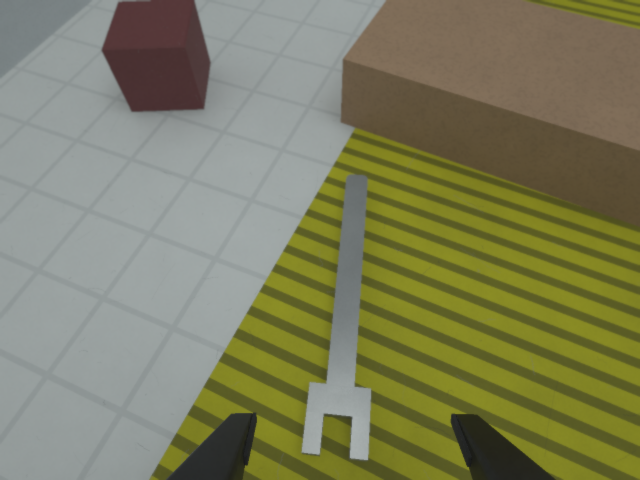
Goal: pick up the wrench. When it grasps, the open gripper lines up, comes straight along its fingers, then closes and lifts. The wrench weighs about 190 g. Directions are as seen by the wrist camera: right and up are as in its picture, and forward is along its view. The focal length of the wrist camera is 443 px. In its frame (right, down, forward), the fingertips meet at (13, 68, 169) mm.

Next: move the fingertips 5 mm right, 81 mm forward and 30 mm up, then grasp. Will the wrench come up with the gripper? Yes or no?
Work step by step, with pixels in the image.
Open fingertips: (286, 306) and (417, 306)
Their height above the table: 9 mm
Way in: clear.
The fingers overlap it by 2 mm from their tips.
Width at the pads: 14 mm
Once gripped, the pads press on it about 5° from head-on.
Weight: about 190 g
Center of mass: (346, 306)
The pads can hold that.
Answer: Yes
